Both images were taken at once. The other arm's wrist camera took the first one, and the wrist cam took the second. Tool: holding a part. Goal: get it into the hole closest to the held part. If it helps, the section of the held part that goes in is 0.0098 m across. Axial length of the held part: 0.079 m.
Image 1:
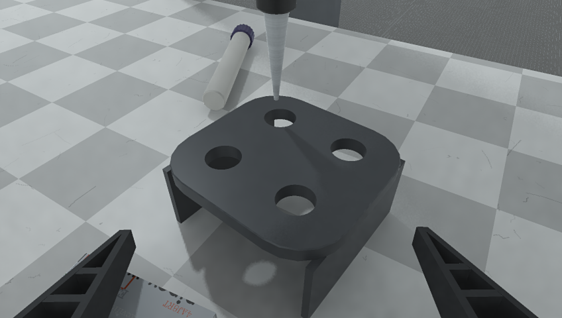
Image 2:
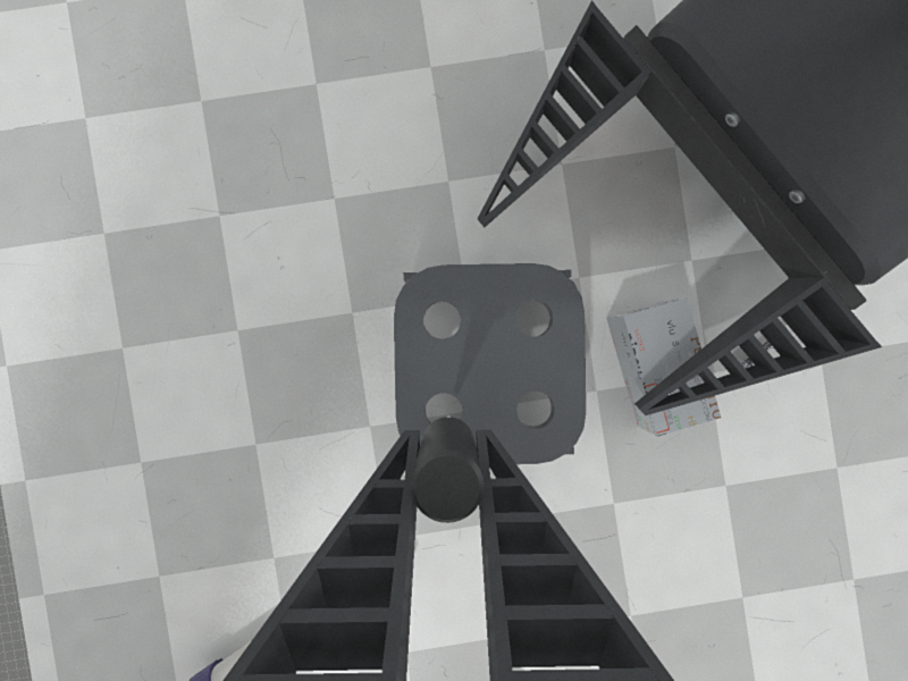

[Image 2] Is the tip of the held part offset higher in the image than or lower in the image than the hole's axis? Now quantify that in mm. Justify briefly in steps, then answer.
Tip at (448, 418), hole at (443, 412)
Gap along the axis ≈ 10.3 mm
Pushed straight in, it lands at (448, 413)
Its miss has a component of 1.8 px down in the image
Scale that way ≈ 2.56 px/mm
Offset = 1.8 / 2.56 = 0.7 mm
Final answer: Lower, 0.7 mm

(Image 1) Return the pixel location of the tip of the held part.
(276, 99)

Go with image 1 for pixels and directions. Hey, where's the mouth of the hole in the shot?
(280, 117)

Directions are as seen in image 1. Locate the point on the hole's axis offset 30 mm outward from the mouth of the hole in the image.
(280, 55)

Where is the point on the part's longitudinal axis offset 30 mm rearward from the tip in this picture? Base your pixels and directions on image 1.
(276, 31)

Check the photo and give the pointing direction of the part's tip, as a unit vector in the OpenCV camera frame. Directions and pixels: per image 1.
[-0.01, 0.76, 0.65]

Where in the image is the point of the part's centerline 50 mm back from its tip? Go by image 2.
(447, 452)

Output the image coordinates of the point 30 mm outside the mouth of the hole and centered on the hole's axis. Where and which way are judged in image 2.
(442, 426)

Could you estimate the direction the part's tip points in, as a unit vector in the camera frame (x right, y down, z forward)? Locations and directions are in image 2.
[-0.01, -0.01, 1.00]

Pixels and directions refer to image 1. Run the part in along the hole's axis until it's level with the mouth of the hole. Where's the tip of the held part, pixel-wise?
(276, 118)

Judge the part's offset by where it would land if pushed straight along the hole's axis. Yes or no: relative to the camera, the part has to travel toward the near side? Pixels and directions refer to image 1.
No

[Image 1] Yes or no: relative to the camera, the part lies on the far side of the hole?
No

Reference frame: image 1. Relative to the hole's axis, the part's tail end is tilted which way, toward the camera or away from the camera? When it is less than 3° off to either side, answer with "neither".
neither
